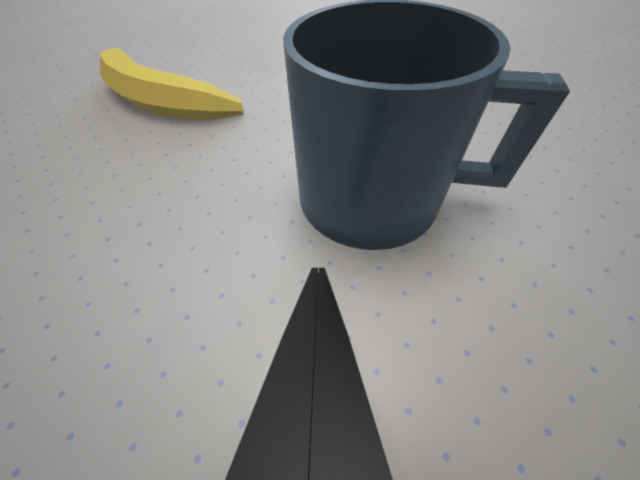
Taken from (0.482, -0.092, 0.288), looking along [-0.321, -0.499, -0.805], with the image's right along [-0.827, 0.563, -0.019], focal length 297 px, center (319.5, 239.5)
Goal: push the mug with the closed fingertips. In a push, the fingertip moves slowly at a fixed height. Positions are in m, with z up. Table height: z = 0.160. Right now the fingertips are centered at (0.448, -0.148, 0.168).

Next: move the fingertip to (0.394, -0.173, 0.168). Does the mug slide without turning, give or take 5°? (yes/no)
yes
